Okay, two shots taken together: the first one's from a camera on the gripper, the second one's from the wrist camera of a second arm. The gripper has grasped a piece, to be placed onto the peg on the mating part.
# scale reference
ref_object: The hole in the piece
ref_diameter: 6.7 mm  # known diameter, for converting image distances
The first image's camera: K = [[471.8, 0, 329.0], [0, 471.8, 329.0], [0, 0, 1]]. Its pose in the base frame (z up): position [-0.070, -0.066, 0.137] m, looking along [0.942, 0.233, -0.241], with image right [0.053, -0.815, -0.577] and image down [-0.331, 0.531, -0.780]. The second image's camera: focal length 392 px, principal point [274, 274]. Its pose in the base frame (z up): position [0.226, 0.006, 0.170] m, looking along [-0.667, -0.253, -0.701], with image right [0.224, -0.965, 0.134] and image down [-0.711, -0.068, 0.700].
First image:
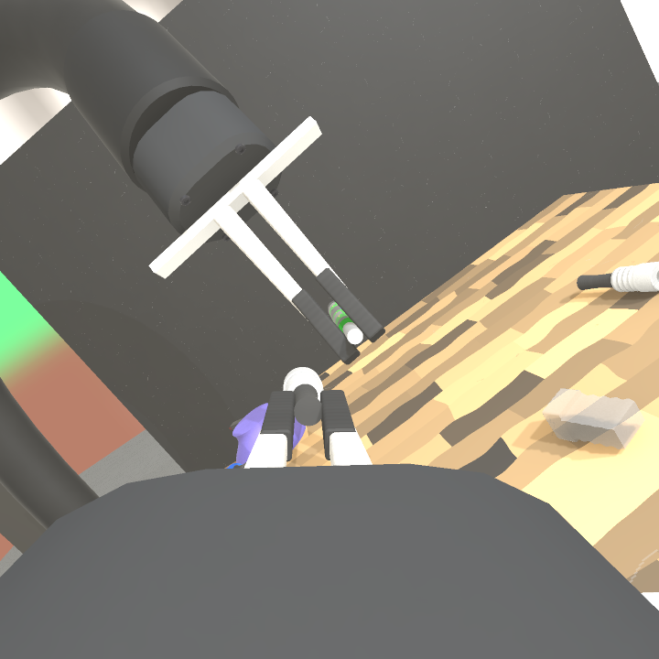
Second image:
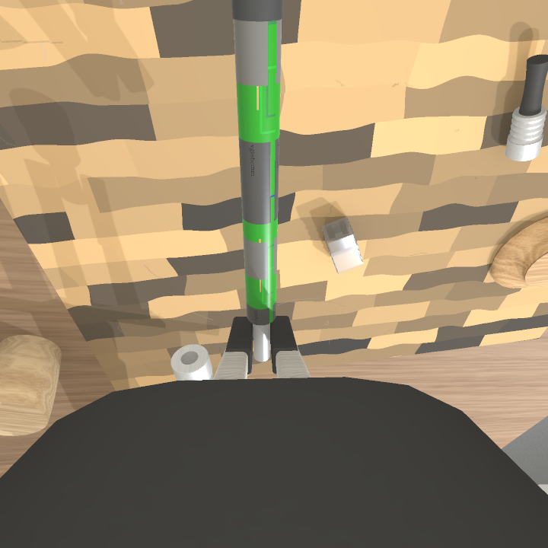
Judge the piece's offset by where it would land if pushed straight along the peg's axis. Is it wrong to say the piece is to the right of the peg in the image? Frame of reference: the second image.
Yes

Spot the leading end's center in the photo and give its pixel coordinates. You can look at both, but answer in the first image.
[302, 385]

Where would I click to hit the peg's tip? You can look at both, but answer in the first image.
[355, 336]

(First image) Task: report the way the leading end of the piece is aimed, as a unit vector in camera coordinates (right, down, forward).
[-0.10, -0.05, 0.99]

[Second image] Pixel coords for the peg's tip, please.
[261, 355]

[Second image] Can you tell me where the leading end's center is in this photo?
[189, 357]

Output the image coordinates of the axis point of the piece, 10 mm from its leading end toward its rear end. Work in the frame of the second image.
[194, 374]

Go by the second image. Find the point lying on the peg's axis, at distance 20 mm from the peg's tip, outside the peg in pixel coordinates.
[262, 386]

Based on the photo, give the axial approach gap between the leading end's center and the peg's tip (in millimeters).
1.1 mm

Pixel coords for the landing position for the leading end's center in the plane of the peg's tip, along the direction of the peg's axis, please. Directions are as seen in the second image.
[189, 356]

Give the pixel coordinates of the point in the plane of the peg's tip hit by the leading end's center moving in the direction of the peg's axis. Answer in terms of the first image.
[302, 384]

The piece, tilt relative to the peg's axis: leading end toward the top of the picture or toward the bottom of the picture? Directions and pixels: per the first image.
down
